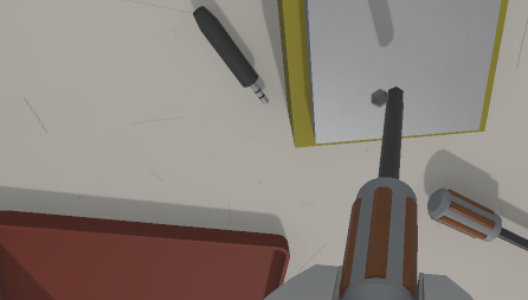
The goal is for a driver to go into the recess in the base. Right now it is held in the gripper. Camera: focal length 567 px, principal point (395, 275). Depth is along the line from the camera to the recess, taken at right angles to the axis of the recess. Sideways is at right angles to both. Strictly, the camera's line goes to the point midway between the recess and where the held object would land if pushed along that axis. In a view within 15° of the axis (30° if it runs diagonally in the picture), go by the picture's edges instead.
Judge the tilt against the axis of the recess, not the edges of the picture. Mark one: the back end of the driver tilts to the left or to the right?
left

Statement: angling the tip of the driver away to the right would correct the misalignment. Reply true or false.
false

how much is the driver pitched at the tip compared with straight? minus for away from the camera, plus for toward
-9°

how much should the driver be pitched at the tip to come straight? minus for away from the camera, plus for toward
+9°

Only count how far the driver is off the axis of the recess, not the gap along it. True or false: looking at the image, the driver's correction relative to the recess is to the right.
False

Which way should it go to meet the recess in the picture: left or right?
Left

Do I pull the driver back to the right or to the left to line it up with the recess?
left

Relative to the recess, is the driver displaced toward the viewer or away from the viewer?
Toward the viewer

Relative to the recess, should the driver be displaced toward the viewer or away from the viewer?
Away from the viewer

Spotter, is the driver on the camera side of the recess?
Yes
